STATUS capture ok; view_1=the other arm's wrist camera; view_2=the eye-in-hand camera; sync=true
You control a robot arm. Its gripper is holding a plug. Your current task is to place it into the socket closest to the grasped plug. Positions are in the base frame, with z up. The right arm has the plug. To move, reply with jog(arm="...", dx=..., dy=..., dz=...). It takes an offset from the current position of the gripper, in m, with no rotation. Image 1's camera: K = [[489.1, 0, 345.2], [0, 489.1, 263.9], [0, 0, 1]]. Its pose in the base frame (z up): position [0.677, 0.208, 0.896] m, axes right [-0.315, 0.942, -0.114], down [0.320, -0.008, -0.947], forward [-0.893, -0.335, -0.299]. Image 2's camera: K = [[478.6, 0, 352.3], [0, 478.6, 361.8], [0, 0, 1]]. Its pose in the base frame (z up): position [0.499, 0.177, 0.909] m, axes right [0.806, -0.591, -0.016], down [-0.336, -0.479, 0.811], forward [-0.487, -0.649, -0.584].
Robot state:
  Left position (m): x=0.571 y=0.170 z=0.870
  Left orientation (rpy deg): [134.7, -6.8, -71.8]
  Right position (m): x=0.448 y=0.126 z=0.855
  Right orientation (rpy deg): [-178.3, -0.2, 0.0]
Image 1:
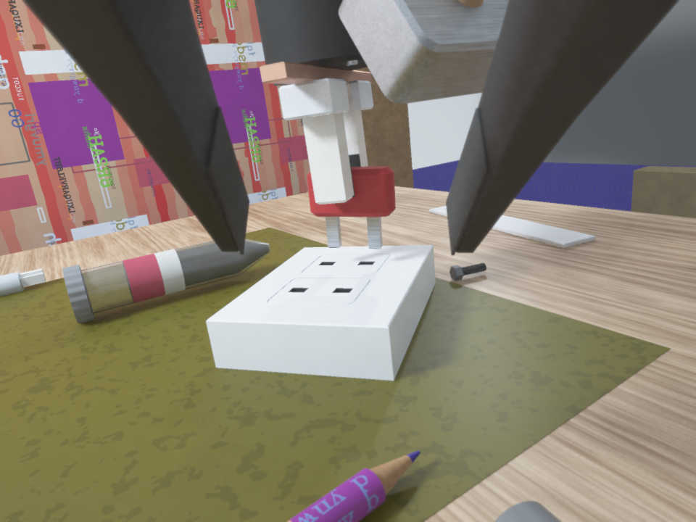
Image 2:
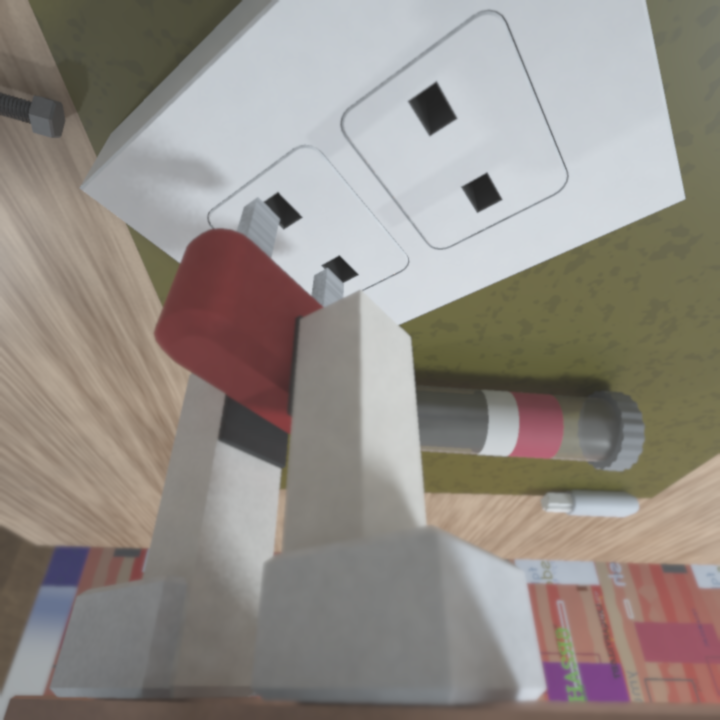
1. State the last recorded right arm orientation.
[-178.3, -0.2, 0.0]
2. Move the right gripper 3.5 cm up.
jog(arm="right", dx=0.000, dy=0.000, dz=0.035)
